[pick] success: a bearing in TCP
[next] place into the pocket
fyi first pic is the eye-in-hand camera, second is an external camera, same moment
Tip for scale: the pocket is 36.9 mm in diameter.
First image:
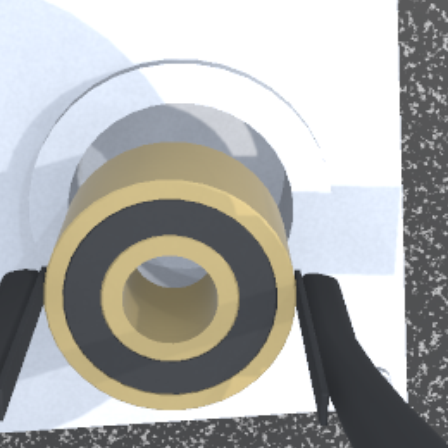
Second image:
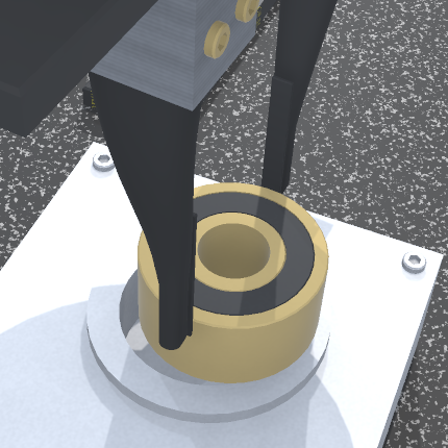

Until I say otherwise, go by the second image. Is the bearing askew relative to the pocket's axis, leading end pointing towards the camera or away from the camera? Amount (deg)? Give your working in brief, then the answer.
Leading end at (229, 307)
10 mm back along its center line: (232, 275)
If it were straight, that would be at (232, 275)
The difference has a component of 0.0 px away from the camera
At about 4.03 px/mm, that's 0.0 / 4.03 = 0.0 mm
Its back end leans asin(0.0 / 10) = 0° that way
Final answer: 0°

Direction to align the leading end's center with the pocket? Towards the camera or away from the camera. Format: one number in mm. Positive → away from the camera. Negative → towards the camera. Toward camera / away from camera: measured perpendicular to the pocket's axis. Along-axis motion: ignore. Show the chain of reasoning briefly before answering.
The second image: leading end at (229, 307), pocket at (210, 309)
The first image: leading end at (173, 248), pocket at (180, 211)
Let g be the gap along the axis, d the offset away from the second image's camera, and s the offset to the right in the second image
s ≈ 3.8 mm
In the second image it looks 0.6 mm out along the axis: 0.61 g + 0.79 d - 0.01 s = 0.6
In the first image it looks 6.0 mm out along the axis: 0.37 g - 0.42 d + 0.83 s = 6.0
Solving: g = 4.6 mm, d = -2.7 mm
Final answer: 2.7

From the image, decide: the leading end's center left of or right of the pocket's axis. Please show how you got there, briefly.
Leading end at (229, 307), pocket at (210, 309)
Gap along the axis ≈ 4.6 mm
Pushed straight in, it lands at (228, 321)
Its miss has a component of 18.6 px right
Scale that way ≈ 4.93 px/mm
Offset = 18.6 / 4.93 = 3.8 mm
Final answer: Right
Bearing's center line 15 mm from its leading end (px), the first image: (170, 292)
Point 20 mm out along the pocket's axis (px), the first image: (177, 264)
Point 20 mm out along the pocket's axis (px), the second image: (214, 245)
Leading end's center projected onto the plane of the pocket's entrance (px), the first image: (174, 237)
